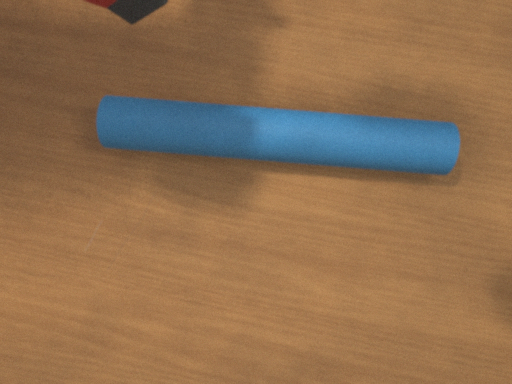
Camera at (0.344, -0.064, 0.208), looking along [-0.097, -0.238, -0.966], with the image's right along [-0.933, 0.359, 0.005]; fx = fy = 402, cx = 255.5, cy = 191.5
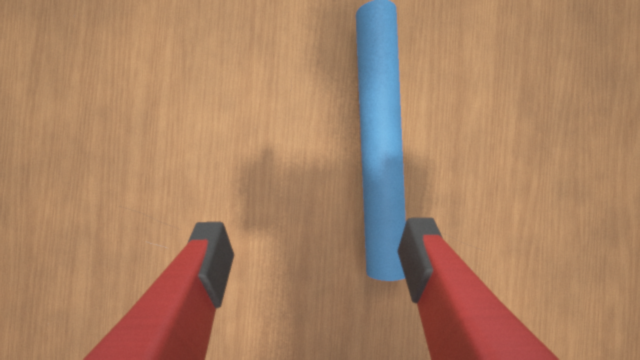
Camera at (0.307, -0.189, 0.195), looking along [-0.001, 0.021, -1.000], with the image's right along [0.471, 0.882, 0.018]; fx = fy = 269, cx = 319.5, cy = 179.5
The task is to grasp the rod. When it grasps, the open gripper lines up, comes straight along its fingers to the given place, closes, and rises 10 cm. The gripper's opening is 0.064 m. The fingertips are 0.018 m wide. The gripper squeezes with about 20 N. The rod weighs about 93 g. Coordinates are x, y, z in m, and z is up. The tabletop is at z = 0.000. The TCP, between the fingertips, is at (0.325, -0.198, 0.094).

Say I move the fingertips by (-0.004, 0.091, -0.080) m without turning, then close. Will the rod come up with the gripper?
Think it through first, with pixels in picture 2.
Open fingertips: (383, 145) and (477, 144)
Their height above the table: 0.014 m
Way in: a finger hits the rod at (387, 178).
Answer: No.

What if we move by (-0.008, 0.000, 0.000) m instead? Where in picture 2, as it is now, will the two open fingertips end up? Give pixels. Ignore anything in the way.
(219, 219) and (390, 215)

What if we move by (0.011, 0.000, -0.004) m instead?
(247, 262) and (411, 258)

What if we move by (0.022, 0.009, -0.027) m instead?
(286, 258) and (421, 255)

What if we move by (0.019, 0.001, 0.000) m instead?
(257, 281) and (427, 277)
